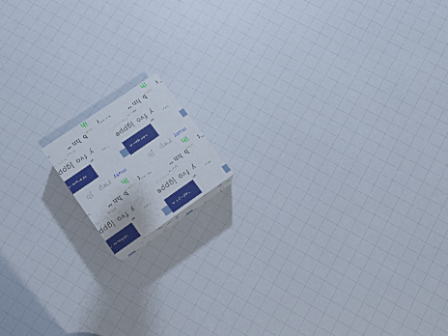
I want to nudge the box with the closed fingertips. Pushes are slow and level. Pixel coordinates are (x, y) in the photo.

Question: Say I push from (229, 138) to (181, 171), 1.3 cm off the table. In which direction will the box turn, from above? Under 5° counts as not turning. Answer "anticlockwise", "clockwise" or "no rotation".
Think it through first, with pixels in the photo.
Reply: In the photo, it goes mostly left.
The center of mass is at (139, 166).
The push's line passes below the center of mass.
Pushing left, below the center of mass, turns it clockwise.
Answer: clockwise
